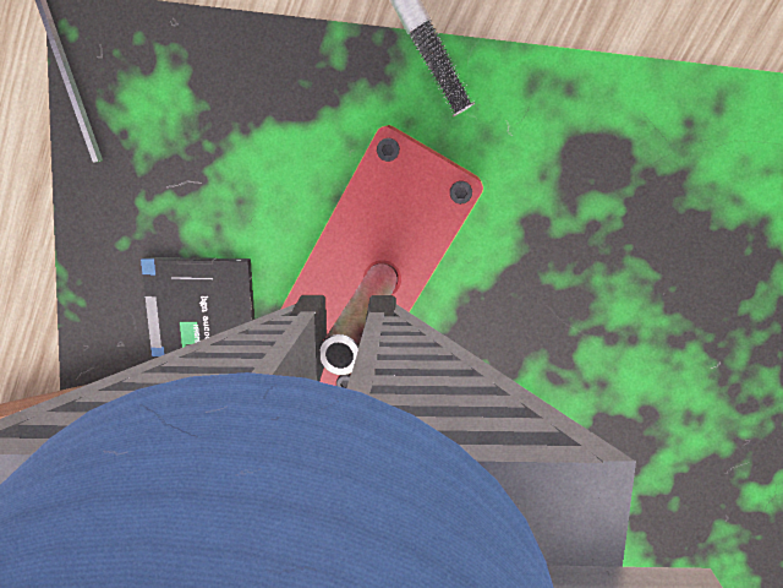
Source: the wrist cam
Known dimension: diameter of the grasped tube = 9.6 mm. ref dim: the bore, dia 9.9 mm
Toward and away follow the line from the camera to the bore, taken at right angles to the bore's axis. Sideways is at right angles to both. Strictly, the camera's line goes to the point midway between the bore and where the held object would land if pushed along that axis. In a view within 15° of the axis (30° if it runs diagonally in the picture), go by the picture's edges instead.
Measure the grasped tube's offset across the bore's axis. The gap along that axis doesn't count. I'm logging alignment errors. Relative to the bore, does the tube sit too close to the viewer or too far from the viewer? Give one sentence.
It sits too close to the viewer.
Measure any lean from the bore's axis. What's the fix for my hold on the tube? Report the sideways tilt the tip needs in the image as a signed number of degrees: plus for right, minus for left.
-2.6°
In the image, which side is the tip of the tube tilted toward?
Right
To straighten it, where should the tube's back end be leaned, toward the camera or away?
It should be leaned toward the camera.
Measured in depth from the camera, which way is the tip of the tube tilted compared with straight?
Toward the camera
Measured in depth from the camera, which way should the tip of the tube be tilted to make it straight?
Away from the camera
